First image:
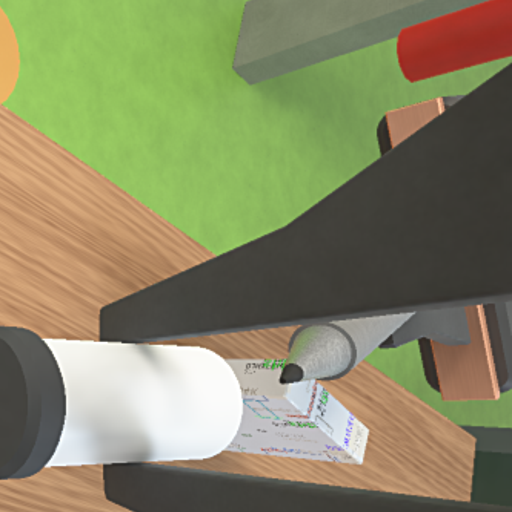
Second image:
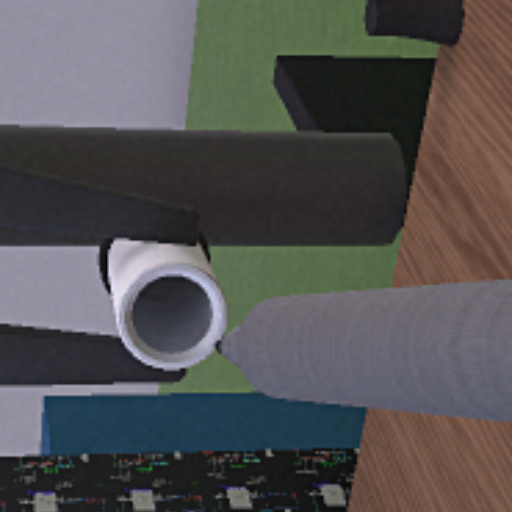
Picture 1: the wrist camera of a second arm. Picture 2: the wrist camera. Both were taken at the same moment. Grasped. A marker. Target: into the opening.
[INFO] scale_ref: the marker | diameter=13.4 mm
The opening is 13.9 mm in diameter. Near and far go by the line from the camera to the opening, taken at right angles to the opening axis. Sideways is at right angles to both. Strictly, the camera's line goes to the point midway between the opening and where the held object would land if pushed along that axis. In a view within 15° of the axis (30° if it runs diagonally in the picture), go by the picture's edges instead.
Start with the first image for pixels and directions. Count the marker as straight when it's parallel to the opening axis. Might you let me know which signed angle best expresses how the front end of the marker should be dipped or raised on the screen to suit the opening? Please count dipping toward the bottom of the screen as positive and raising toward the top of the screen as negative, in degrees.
-17°

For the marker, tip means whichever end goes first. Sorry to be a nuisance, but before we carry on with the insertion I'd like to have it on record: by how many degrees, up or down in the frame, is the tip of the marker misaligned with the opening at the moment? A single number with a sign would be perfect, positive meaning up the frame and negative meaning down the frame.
-17°

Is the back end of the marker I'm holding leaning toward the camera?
No.

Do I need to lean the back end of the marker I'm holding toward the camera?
Yes.

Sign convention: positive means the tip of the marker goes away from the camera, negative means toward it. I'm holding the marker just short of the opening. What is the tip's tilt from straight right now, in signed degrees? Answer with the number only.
-14

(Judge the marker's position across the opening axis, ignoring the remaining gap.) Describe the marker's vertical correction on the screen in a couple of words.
Move it down

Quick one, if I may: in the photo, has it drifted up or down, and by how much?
Up, 4.1 mm

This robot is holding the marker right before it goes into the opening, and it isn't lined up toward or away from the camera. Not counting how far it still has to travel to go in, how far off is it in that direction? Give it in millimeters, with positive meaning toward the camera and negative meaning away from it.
-3.8 mm
